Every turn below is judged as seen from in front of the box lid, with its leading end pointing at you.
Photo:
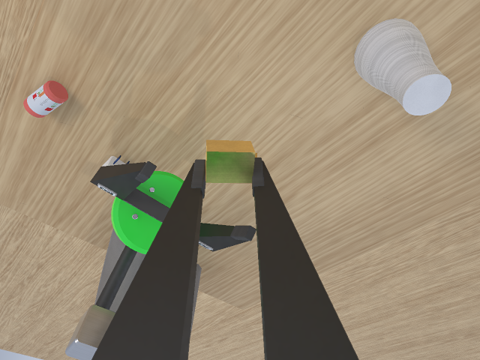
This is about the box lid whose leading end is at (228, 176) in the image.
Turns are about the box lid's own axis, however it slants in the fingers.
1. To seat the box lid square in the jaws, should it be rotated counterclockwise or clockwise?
Counterclockwise
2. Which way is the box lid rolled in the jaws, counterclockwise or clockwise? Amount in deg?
Clockwise, 6°
